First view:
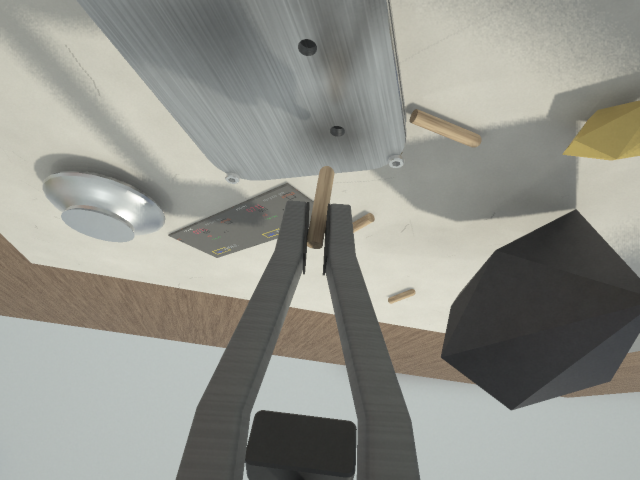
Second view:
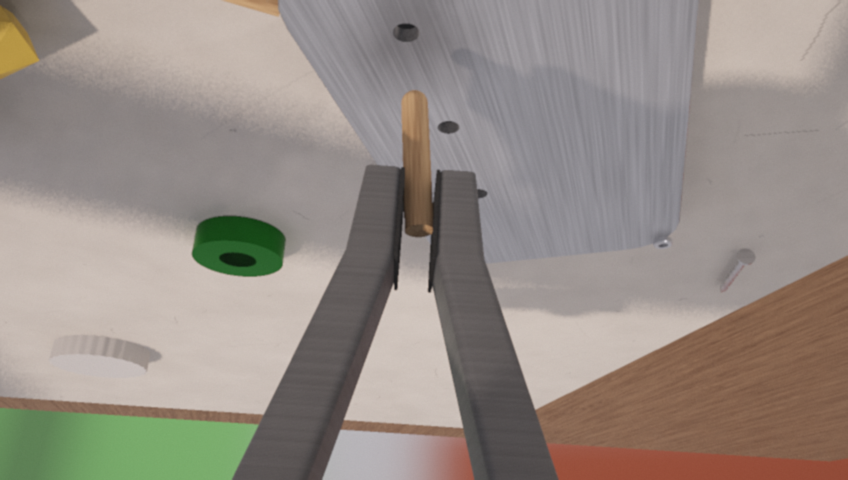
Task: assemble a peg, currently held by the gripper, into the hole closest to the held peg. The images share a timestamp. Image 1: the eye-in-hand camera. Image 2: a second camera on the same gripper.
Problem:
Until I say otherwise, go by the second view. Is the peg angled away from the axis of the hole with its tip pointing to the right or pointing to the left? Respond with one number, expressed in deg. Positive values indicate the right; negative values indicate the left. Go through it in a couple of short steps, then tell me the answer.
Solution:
Tip at (414, 93)
30 mm back along its center line: (418, 218)
If it were straight, that would be at (410, 218)
The difference has a component of 8.3 px to the right
At about 5.17 px/mm, that's 8.3 / 5.17 = 1.6 mm
Its back end leans asin(1.6 / 30) = 3° that way, so its tip points to the left
Final answer: -3
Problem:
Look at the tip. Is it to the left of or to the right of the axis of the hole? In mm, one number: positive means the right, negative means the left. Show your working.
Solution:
Tip at (414, 93), hole at (406, 32)
Gap along the axis ≈ 17.3 mm
Pushed straight in, it lands at (416, 30)
Its miss has a component of 9.8 px to the right
Scale that way ≈ 4.46 px/mm
Offset = 9.8 / 4.46 = 2.2 mm
Final answer: 2.2
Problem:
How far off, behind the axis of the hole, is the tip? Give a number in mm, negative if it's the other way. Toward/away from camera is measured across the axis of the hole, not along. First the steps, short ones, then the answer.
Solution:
The second view: tip at (414, 93), hole at (406, 32)
The first view: tip at (327, 167), hole at (337, 131)
Let g be the gap along the axis, d the offset away from the second view's camera, and s the offset to the right in the second view
s ≈ 2.2 mm
In the second view it looks 12.2 mm out along the axis: 0.74 g + 0.68 d - 0.01 s = 12.2
In the first view it looks 13.4 mm out along the axis: 0.74 g - 0.67 d - 0.01 s = 13.4
Solving: g = 17.3 mm, d = -0.9 mm
Final answer: -0.9
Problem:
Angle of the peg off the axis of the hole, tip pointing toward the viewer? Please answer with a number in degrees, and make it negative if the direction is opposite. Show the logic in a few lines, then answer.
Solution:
If it were straight, the peg would be seen about 52° from end-on
It's seen about 52° from end-on
Its back end leans 52 - 52 = 0°
Final answer: 0
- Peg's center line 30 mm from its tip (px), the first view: (315, 238)
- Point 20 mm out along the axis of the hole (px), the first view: (333, 172)
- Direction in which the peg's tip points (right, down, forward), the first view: [0.15, -0.88, 0.45]
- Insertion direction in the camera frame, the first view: [0.09, -0.89, 0.45]
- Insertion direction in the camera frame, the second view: [0.02, -0.90, 0.44]
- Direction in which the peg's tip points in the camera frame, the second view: [-0.04, -0.90, 0.44]
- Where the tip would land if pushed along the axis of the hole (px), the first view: (331, 132)
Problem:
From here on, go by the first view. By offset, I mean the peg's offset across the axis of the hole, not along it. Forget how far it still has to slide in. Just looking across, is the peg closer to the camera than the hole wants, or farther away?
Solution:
farther away
